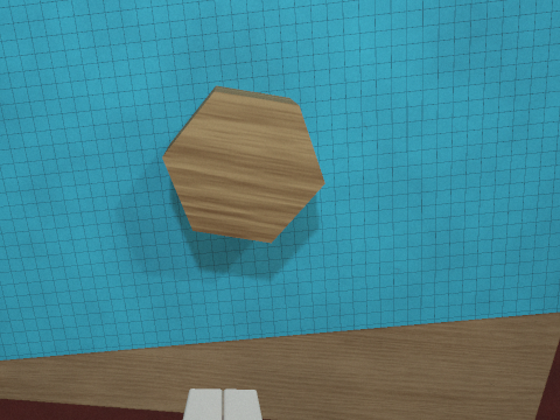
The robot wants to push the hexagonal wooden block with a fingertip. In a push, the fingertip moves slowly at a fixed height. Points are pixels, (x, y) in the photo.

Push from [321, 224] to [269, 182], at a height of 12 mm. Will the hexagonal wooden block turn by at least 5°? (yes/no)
no
